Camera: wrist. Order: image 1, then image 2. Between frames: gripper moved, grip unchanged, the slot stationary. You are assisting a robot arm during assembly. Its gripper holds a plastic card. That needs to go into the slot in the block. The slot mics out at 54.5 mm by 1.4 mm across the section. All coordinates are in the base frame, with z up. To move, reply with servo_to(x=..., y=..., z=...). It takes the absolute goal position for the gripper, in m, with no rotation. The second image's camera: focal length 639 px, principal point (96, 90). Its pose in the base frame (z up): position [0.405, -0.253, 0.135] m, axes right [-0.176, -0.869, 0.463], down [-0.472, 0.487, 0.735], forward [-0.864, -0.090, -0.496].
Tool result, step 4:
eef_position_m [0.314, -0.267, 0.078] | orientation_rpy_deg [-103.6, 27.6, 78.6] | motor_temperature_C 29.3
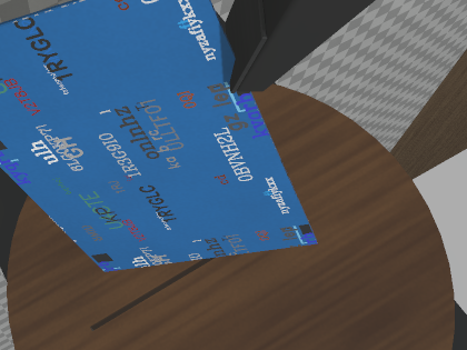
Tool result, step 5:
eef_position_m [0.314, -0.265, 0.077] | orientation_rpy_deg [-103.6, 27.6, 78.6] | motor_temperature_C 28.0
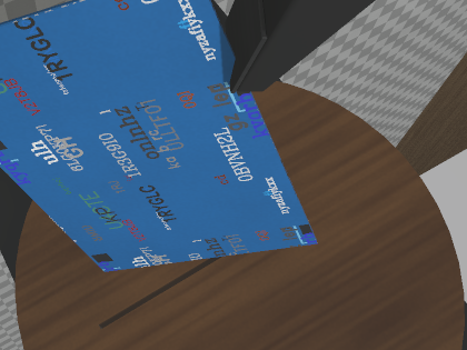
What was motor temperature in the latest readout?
28.0 C
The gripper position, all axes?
[0.314, -0.265, 0.077]
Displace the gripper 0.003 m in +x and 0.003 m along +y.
servo_to(x=0.317, y=-0.262, z=0.077)
